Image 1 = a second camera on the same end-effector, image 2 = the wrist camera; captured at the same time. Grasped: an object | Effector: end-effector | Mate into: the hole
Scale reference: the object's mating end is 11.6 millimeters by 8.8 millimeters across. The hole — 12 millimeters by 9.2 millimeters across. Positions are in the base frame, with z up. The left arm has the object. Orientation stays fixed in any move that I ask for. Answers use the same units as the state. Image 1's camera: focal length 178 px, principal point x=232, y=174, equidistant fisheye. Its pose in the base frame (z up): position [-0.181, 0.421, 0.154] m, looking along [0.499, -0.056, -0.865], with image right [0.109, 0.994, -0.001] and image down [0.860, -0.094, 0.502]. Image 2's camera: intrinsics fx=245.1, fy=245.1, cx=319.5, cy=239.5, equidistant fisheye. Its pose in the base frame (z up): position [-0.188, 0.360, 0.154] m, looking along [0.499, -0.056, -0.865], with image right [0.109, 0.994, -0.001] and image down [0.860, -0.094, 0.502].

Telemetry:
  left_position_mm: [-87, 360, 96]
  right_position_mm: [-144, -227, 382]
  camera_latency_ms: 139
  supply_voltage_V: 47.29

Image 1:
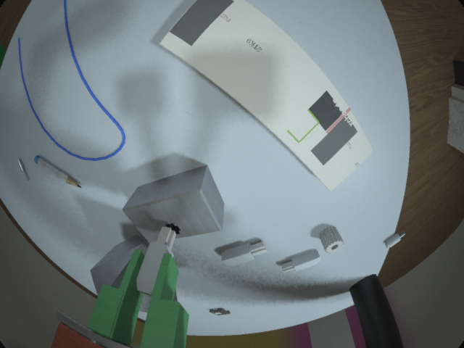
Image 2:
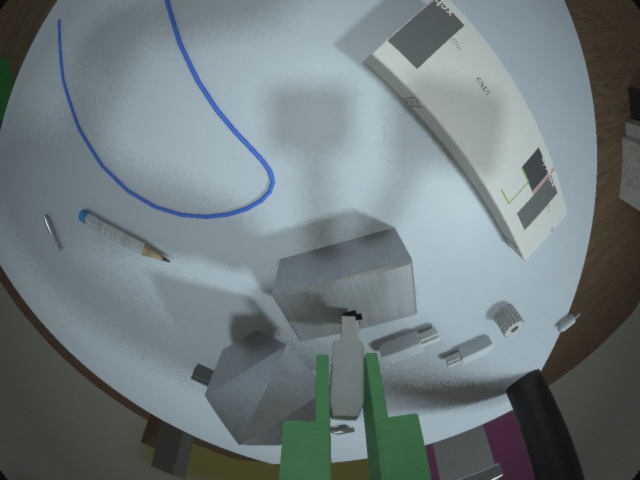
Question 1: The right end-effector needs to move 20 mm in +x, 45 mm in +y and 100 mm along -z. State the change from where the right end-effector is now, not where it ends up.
[20, 45, -100]
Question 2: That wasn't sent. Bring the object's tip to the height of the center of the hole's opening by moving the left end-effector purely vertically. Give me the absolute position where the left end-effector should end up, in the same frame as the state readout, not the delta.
[-87, 360, 93]
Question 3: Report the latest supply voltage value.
47.29 V
